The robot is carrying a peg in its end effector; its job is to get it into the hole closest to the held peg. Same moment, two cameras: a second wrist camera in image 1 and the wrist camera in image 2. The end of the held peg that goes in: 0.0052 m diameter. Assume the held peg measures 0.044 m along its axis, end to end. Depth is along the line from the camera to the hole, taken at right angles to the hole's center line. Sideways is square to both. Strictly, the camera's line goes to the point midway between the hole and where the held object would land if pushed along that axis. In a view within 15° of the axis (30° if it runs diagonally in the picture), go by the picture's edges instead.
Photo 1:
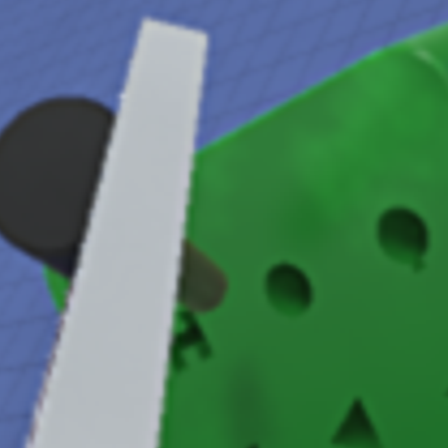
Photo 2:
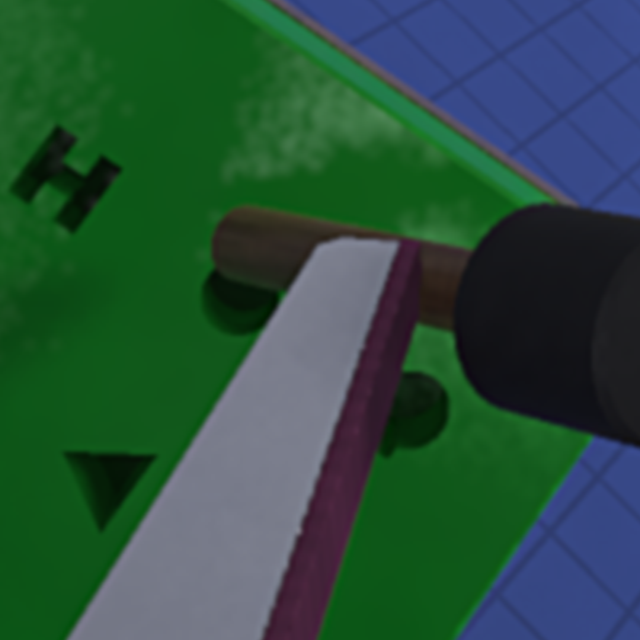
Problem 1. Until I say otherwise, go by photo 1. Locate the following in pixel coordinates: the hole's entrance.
(288, 290)
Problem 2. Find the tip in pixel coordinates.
(202, 287)
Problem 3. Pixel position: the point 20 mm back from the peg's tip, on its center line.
(147, 243)
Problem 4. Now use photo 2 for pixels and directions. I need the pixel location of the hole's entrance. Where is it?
(240, 296)
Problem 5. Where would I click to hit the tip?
(243, 242)
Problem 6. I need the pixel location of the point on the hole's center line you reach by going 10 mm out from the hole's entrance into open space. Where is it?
(233, 320)
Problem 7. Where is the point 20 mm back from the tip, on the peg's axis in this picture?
(415, 280)
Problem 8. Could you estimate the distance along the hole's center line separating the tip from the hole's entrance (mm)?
9.4
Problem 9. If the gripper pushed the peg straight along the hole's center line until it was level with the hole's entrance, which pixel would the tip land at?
(249, 225)
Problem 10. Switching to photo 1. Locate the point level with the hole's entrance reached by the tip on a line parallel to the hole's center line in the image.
(250, 259)
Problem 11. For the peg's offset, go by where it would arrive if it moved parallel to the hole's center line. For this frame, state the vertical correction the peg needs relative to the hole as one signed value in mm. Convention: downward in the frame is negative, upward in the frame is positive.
-4.8 mm
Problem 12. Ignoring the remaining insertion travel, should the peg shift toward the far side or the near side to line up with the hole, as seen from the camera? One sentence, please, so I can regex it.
It should shift toward the near side.
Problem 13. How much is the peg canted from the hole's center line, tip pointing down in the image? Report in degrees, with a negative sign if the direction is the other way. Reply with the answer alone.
16
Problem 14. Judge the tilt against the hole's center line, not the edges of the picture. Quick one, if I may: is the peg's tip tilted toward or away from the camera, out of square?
Away
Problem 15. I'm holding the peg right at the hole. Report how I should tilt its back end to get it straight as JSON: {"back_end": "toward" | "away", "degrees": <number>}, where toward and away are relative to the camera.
{"back_end": "away", "degrees": 31}
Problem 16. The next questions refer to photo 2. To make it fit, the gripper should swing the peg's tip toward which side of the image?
Right
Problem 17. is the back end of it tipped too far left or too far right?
right
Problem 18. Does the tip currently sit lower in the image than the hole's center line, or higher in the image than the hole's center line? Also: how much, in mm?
5.2 mm higher
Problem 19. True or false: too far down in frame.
False
